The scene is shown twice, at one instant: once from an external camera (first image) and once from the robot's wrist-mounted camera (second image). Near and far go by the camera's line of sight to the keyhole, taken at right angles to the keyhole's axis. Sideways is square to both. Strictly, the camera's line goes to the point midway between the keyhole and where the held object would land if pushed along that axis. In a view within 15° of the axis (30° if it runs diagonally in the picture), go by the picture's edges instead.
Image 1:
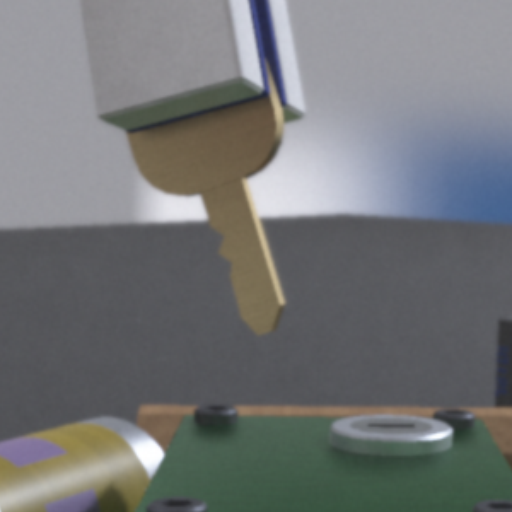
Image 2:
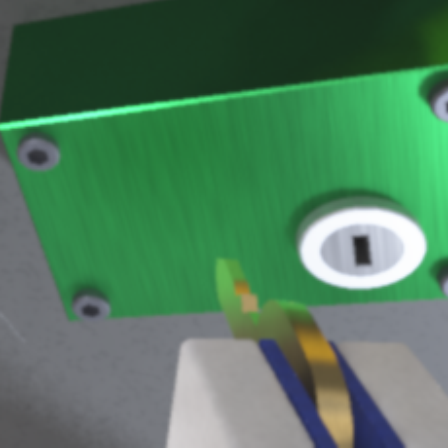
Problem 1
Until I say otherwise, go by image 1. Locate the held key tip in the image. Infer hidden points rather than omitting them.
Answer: (267, 332)
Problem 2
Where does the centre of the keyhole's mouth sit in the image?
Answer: (391, 426)
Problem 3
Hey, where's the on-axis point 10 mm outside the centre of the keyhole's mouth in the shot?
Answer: (394, 360)
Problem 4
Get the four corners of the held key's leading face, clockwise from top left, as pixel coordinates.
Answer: (258, 335), (271, 331), (276, 330), (263, 334)
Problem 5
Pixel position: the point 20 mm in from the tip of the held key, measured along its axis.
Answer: (225, 192)
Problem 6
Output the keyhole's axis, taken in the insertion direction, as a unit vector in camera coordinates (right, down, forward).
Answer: [-0.04, 1.00, 0.02]
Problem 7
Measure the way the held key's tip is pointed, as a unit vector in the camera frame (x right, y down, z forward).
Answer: [0.30, 0.95, -0.09]
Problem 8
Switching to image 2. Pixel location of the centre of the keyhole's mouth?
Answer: (361, 250)
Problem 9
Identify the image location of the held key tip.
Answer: (223, 265)
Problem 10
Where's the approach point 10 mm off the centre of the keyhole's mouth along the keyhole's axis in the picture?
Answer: (379, 303)
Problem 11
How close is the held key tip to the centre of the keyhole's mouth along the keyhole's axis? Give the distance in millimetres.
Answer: 16.5 mm
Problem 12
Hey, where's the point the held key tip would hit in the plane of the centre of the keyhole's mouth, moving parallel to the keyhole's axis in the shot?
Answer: (210, 180)
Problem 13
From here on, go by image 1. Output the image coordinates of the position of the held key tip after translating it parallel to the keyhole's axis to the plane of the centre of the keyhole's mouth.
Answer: (262, 453)
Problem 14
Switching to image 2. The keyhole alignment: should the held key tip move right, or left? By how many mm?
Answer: 19.5 mm right
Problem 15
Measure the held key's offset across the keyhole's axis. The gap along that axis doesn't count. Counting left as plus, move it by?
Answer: -19.5 mm
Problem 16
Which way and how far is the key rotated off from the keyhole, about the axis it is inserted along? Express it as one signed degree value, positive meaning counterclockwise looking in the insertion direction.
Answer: -19°
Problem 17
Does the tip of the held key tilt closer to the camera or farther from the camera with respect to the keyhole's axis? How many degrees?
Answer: 19° farther
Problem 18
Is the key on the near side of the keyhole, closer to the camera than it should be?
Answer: Yes
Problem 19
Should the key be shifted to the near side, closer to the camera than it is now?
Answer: No
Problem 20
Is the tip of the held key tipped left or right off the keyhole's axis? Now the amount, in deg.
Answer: 10° left
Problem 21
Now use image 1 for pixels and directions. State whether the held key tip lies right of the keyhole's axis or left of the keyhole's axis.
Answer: Left
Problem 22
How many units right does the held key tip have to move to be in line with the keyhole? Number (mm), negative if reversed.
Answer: 18.2
